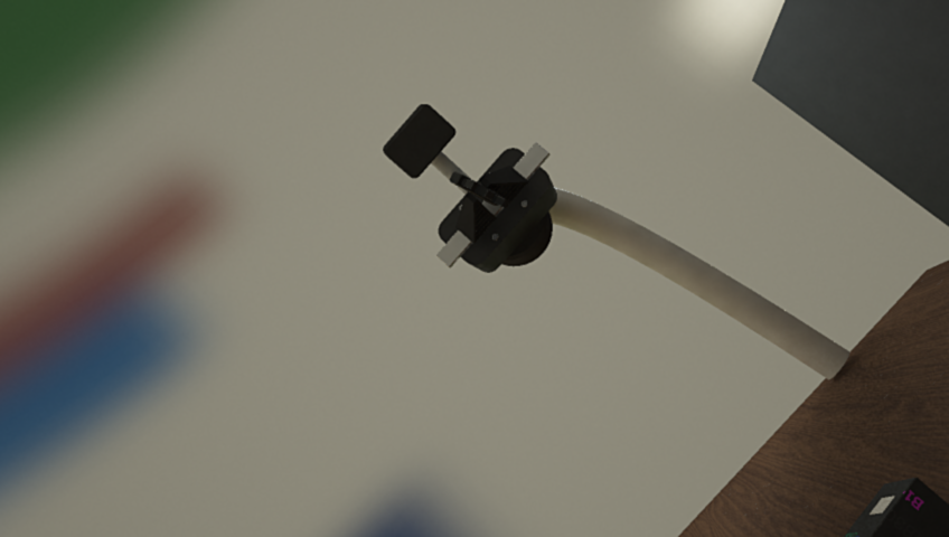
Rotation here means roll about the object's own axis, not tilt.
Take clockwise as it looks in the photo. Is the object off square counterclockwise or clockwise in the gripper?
counterclockwise
